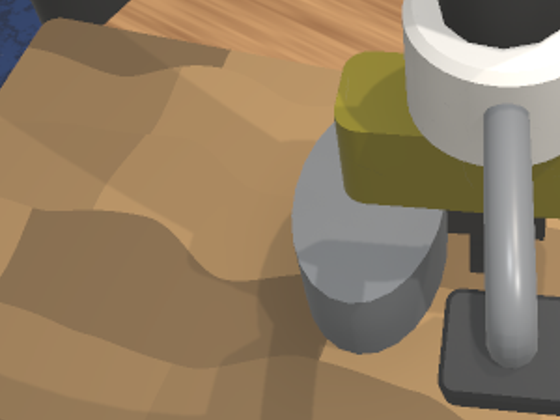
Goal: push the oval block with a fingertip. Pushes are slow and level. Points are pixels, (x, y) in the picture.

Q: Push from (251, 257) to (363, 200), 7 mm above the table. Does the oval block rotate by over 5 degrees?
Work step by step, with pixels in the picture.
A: In the picture, it goes mostly right.
The center of mass is at (373, 224). Projected to the push's height, it's at (375, 242).
The push's line passes above the center of mass.
Pushing right, above the center of mass, turns it clockwise.
Answer: Yes.
